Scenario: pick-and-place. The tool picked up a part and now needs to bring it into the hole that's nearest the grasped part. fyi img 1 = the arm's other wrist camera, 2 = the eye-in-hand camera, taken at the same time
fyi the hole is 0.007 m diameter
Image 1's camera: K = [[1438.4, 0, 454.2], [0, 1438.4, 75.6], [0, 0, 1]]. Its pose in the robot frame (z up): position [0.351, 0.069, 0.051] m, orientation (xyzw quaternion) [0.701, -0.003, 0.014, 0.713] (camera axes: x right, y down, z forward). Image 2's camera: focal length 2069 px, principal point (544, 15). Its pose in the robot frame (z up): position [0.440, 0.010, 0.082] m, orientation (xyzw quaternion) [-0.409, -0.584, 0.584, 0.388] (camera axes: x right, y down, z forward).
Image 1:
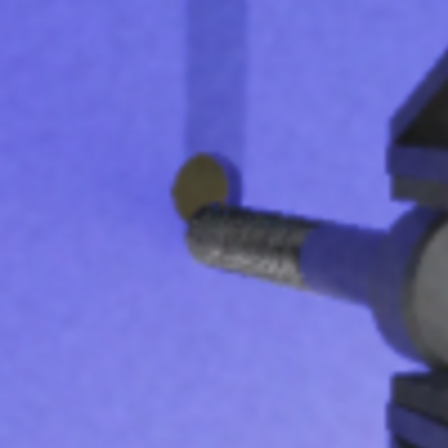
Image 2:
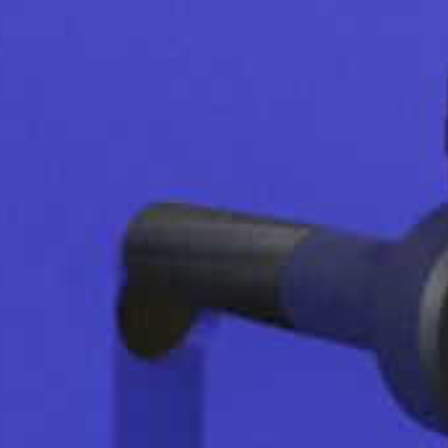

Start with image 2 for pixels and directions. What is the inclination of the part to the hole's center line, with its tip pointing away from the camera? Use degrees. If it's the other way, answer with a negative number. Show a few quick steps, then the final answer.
If it were straight, the part would be seen about 25° from end-on
It's seen about 25° from end-on
Its rear end leans 25 - 25 = 0°
=> 0
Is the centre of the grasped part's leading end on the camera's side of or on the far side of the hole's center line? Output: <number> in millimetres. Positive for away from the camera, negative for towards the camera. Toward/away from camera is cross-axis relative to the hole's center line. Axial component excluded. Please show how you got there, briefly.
Image 2: tip at (162, 246), hole at (169, 309)
Image 1: tip at (213, 234), hole at (208, 191)
Let g be the gap along the axis, d the offset away from image 2's camera, and s the offset downward in image 2
s ≈ -3.6 mm
In image 2 it looks -1.5 mm out along the axis: 0.43 g + 0.9 d + 0.03 s = -1.5
In image 1 it looks 1.1 mm out along the axis: 0.43 g - 0.9 d + 0.1 s = 1.1
Solving: g = 0.1 mm, d = -1.6 mm
=> -1.6
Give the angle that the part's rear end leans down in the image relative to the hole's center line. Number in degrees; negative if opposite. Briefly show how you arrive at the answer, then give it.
Tip at (162, 246)
30 mm back along its center line: (418, 303)
If it were straight, that would be at (418, 303)
The difference has a component of 0.0 px down in the image
At about 20.74 px/mm, that's 0.0 / 20.74 = 0.0 mm
Its rear end leans asin(0.0 / 30) = 0° that way
=> 0
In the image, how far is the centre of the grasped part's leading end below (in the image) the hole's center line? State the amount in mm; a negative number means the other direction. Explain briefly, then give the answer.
Tip at (162, 246), hole at (169, 309)
Gap along the axis ≈ 0.1 mm
Pushed straight in, it lands at (161, 246)
Its miss has a component of 59.4 px up in the image
Scale that way ≈ 16.68 px/mm
Offset = 59.4 / 16.68 = 3.6 mm
=> -3.6
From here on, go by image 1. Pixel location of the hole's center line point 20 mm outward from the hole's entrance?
(320, 208)
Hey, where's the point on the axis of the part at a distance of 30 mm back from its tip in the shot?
(397, 273)
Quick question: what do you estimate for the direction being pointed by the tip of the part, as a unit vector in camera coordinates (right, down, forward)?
[-0.57, 0.00, 0.82]
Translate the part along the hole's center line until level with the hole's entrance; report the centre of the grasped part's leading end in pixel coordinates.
(213, 234)
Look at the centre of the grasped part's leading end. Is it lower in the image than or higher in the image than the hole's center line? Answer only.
lower
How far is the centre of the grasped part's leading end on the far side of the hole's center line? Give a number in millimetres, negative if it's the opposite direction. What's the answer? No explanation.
1.3
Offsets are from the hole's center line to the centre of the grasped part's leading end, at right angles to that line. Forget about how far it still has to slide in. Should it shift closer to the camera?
Yes
